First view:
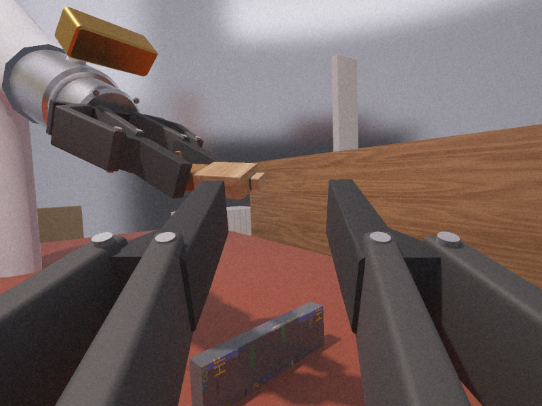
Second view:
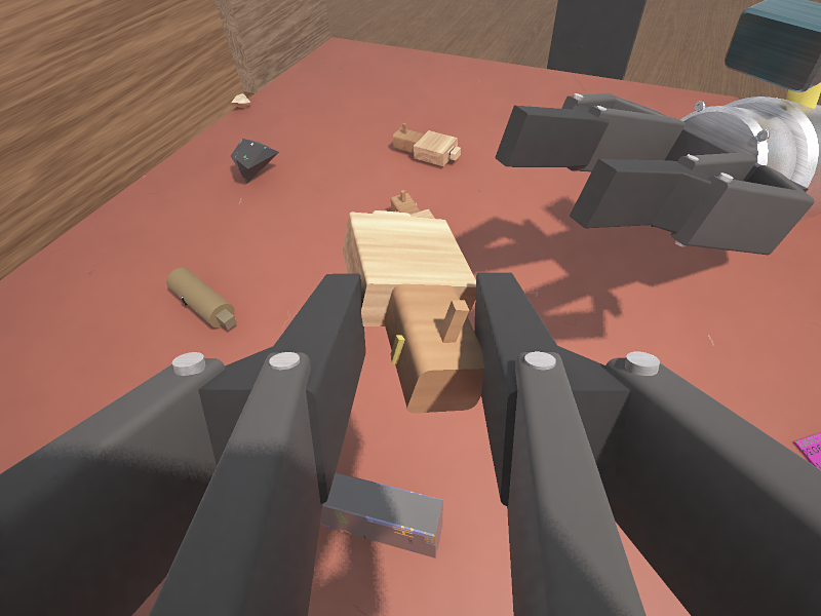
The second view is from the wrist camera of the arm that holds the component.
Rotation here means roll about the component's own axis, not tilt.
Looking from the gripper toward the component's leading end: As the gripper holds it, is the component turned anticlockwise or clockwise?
clockwise
